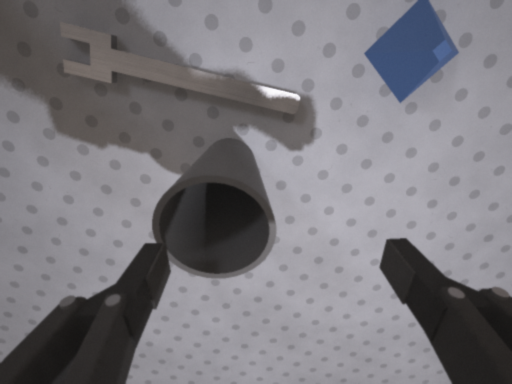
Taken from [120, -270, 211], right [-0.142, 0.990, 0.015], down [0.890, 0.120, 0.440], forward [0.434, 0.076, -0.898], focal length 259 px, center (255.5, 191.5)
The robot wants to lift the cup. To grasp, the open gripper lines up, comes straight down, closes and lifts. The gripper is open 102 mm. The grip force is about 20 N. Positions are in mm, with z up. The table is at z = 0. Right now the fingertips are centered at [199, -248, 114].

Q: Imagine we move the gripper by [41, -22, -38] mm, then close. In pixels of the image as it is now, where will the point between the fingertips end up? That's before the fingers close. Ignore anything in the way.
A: [228, 262]

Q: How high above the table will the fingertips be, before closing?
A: 76 mm

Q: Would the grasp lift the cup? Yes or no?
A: No

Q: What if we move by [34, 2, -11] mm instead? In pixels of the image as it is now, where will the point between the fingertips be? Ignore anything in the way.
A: [266, 290]

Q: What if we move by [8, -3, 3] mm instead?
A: [267, 271]

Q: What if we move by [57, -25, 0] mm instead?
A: [215, 329]

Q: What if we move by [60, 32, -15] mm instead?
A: [306, 319]
